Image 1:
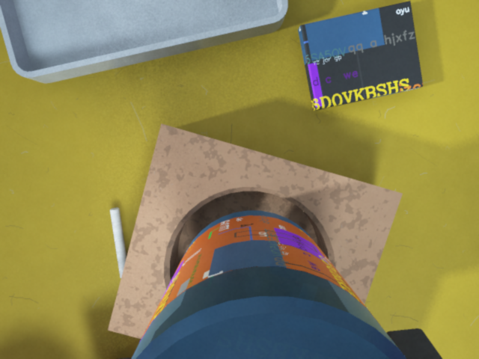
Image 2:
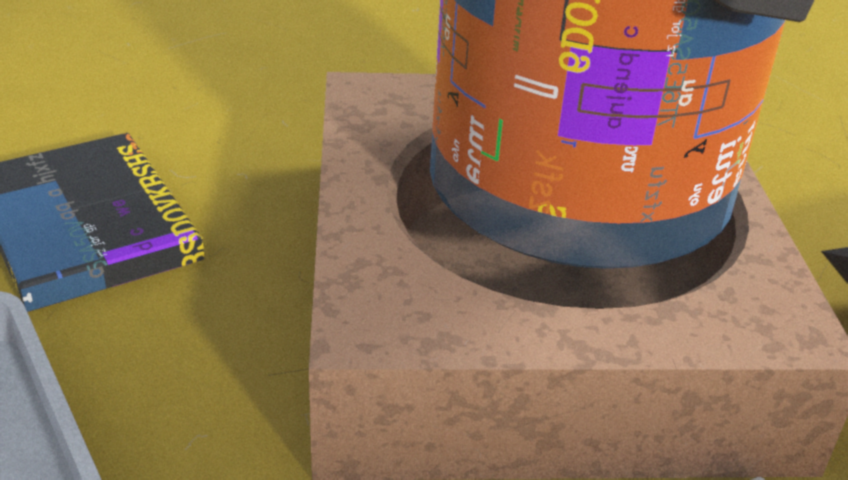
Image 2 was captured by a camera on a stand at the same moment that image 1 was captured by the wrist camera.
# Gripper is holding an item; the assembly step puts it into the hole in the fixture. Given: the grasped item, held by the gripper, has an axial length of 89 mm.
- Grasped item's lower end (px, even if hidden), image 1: [252, 280]
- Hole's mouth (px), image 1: [249, 271]
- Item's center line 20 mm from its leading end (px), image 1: [255, 304]
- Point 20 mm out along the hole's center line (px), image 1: [251, 294]
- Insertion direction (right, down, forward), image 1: [0.00, -0.10, 0.99]
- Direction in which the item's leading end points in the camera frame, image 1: [0.00, -0.10, 0.99]
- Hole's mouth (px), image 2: [565, 193]
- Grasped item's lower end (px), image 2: [579, 182]
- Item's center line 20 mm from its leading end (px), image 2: [593, 94]
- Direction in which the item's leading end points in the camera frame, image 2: [-0.05, 0.80, 0.59]
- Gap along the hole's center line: 1.3 mm
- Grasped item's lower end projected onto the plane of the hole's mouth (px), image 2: [578, 187]
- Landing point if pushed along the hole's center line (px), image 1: [252, 279]
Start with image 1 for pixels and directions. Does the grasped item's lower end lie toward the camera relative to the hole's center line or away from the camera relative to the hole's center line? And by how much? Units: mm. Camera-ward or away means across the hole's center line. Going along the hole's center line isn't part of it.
Away, 3.5 mm
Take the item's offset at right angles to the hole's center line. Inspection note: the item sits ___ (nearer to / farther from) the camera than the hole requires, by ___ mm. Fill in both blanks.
Farther from, 3.5 mm
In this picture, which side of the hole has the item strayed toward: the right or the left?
It has strayed toward the right.
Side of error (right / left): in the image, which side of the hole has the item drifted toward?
Right
